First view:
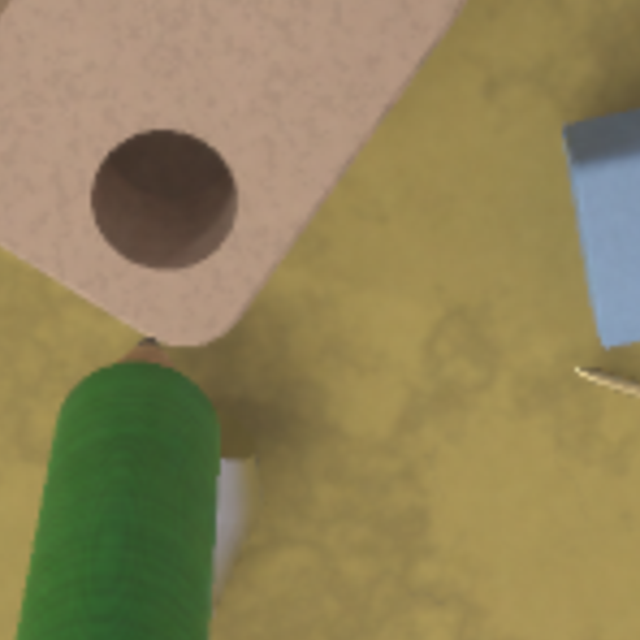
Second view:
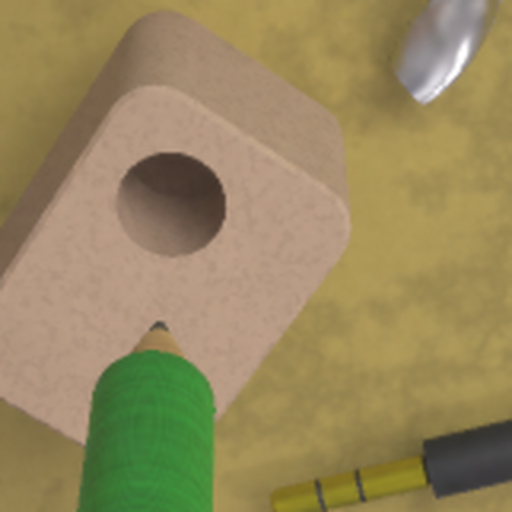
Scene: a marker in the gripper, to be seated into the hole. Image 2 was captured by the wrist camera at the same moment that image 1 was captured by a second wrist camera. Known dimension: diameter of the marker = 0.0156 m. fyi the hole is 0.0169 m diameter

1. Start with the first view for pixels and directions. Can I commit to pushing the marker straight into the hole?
Yes. It's lined up and straight, so push it straight in.
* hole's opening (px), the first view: [164, 200]
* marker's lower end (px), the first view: [149, 343]
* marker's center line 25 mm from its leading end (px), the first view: [136, 449]
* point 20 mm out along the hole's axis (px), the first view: [158, 266]
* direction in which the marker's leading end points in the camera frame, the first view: [0.01, -0.51, 0.86]
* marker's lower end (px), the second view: [159, 326]
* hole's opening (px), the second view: [171, 205]
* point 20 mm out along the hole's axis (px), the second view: [165, 259]
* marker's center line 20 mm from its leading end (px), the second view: [154, 396]
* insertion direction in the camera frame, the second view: [0.00, -0.58, 0.82]
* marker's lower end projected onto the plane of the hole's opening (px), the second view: [171, 206]
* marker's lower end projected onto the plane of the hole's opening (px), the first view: [163, 199]
